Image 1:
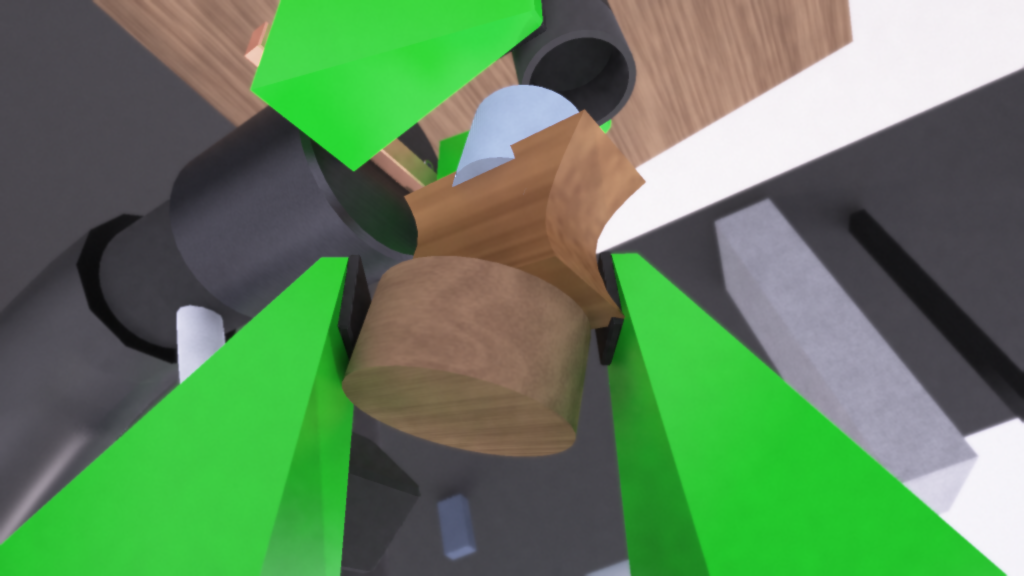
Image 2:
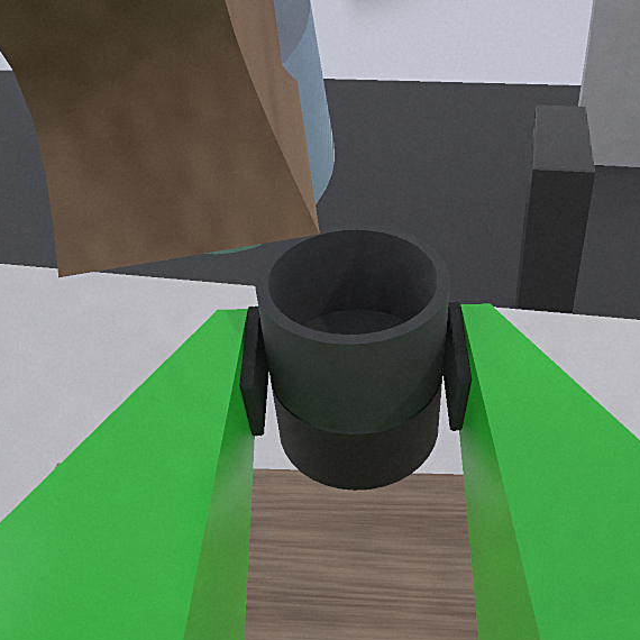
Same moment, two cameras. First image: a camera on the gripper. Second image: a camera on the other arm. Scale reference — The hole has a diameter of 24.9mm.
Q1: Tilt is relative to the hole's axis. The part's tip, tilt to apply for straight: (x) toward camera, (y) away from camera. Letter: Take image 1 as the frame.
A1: y
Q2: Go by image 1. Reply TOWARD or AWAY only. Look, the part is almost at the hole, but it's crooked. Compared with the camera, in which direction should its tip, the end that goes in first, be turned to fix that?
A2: AWAY
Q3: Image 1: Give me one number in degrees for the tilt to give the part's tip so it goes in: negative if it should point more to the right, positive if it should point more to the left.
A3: +20°
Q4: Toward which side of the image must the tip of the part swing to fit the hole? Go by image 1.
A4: Left
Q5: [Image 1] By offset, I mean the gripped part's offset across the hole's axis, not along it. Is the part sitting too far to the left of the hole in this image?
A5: Yes
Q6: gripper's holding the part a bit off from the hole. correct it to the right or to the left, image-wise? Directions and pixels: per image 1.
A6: to the right
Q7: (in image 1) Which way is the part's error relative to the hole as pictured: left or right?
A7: Left
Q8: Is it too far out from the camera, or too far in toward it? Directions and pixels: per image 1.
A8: Too far in toward the camera, 9.9 mm.
